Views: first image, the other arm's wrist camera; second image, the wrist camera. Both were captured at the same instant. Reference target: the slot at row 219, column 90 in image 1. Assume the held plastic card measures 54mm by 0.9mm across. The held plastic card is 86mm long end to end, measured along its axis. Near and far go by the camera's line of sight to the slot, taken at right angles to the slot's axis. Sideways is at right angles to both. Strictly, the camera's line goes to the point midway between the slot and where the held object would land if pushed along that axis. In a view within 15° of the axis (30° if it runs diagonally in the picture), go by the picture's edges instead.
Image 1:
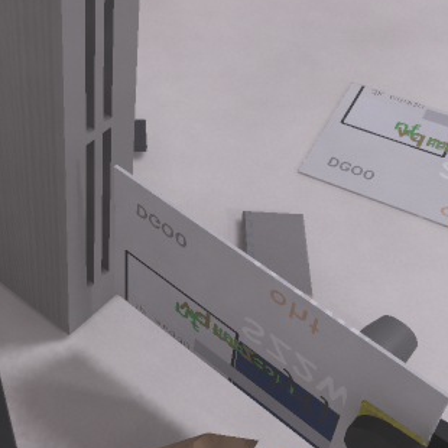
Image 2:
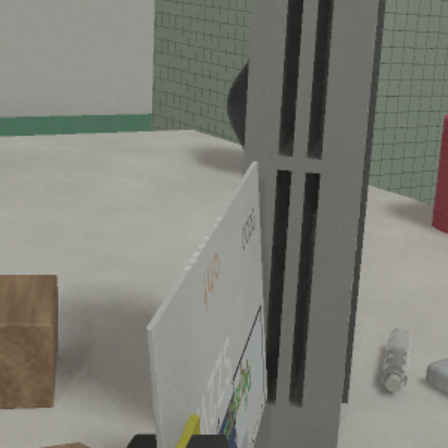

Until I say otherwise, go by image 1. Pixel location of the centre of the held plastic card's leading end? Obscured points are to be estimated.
(115, 232)

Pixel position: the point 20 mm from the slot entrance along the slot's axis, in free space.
(148, 259)

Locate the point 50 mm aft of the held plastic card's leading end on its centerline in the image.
(278, 353)

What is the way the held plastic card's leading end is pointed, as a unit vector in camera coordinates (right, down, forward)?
[-0.69, -0.50, 0.53]

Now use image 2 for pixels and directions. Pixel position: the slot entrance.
(276, 292)

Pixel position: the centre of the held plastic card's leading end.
(260, 284)

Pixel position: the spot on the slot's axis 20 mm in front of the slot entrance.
(265, 322)

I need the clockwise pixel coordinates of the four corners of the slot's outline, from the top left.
(277, 169), (291, 170), (275, 405), (261, 403)

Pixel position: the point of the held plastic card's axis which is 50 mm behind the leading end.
(218, 392)

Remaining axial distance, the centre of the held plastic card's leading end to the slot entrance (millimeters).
10.9 mm

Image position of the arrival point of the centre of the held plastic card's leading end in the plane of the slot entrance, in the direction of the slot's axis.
(266, 269)

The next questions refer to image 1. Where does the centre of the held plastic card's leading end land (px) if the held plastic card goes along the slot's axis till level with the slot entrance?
(83, 211)

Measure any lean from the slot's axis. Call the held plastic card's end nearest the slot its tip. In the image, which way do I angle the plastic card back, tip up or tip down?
Tip down

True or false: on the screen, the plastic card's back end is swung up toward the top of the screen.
False

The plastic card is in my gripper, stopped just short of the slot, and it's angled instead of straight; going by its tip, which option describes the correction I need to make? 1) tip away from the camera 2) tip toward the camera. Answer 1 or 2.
1

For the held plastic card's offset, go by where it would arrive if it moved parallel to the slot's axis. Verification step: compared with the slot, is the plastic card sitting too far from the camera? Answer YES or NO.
NO

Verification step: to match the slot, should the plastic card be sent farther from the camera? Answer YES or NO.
YES

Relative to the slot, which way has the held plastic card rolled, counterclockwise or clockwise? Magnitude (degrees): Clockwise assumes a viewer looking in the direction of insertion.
counterclockwise, 5°
